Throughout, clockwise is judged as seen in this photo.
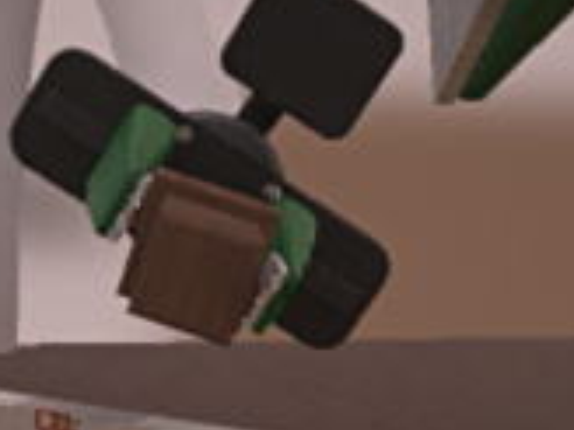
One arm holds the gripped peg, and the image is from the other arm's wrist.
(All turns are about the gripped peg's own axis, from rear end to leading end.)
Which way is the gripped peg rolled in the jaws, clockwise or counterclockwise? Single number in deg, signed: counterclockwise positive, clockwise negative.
14

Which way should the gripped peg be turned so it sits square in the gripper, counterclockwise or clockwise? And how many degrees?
clockwise, 14°
